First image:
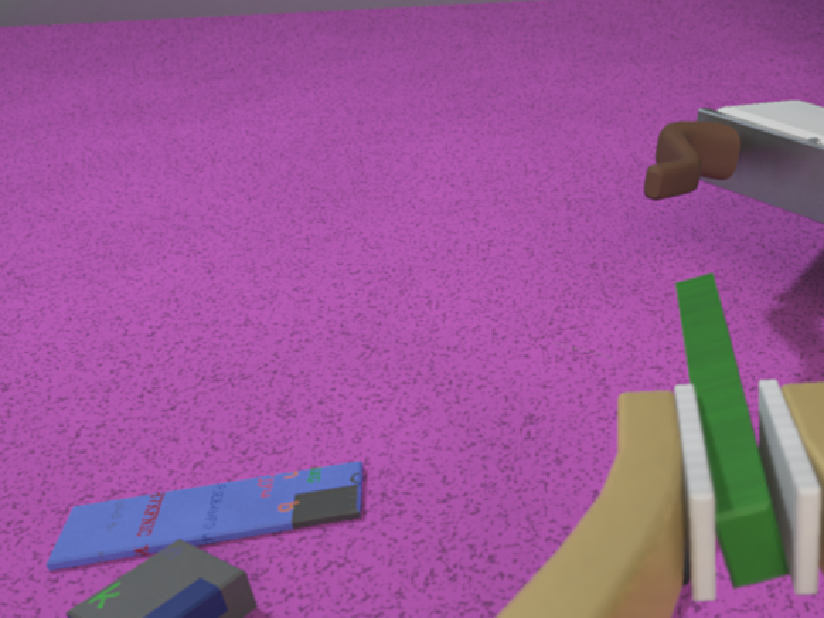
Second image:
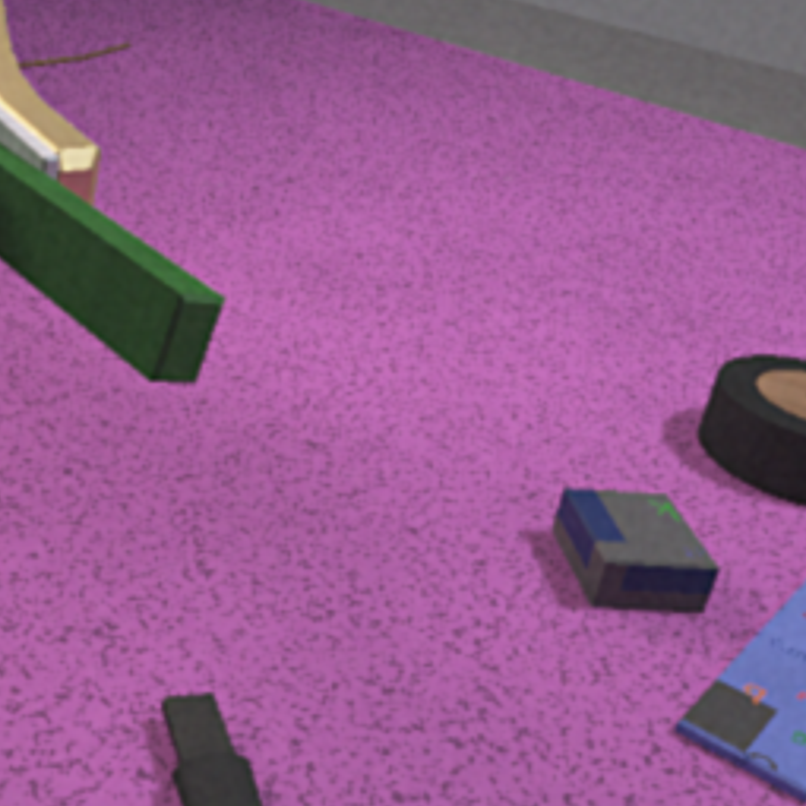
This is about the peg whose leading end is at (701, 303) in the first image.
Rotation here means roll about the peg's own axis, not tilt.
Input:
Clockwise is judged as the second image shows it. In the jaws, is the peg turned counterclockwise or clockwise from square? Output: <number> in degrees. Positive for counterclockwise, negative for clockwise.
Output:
-14
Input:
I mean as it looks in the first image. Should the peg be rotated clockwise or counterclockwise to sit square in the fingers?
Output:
Clockwise
